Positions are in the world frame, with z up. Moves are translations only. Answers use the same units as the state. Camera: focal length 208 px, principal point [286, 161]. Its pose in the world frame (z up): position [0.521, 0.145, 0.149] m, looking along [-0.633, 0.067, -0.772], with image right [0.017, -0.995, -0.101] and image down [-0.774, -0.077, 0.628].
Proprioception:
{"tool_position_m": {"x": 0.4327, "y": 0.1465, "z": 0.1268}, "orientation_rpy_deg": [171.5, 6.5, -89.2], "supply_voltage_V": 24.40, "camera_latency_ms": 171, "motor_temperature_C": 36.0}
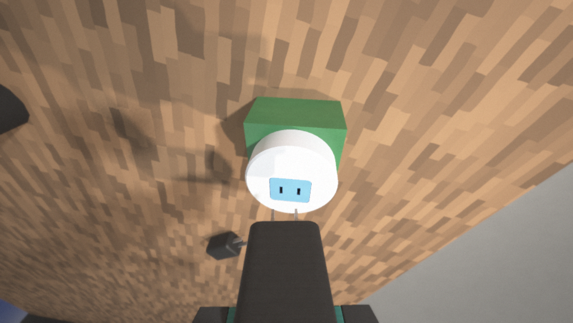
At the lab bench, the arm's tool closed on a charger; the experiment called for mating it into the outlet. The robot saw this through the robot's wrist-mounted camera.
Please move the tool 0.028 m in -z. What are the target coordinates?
{"x": 0.4327, "y": 0.1465, "z": 0.0988}
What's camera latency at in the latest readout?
171 ms
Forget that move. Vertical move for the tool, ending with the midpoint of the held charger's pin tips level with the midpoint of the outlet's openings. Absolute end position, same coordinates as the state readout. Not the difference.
{"x": 0.4327, "y": 0.1465, "z": 0.0967}
